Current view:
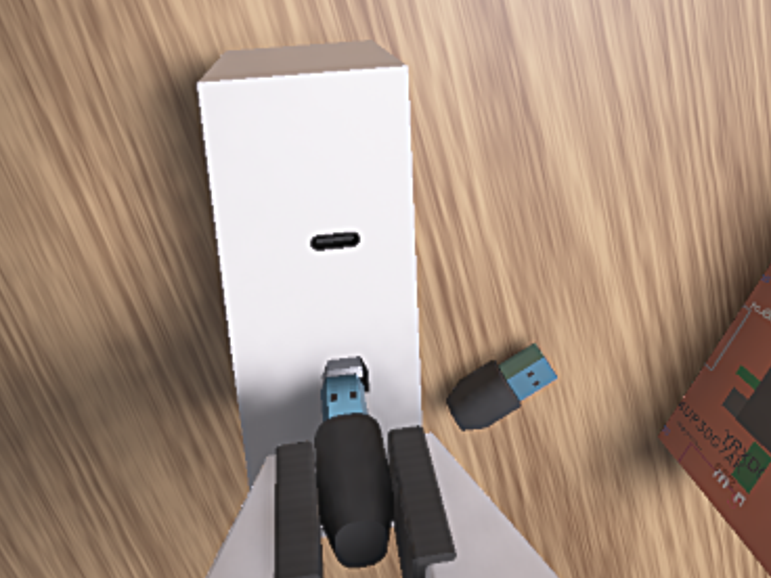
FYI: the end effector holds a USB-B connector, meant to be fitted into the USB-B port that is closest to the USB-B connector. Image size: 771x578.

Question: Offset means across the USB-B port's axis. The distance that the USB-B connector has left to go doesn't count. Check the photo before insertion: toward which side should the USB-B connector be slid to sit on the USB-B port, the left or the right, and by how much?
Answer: The right, 1.0 mm

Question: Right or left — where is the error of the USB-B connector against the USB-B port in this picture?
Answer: Left

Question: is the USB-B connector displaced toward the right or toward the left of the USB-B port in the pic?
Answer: toward the left

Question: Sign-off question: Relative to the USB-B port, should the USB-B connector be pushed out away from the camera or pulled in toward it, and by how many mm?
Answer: In toward the camera, 2.8 mm
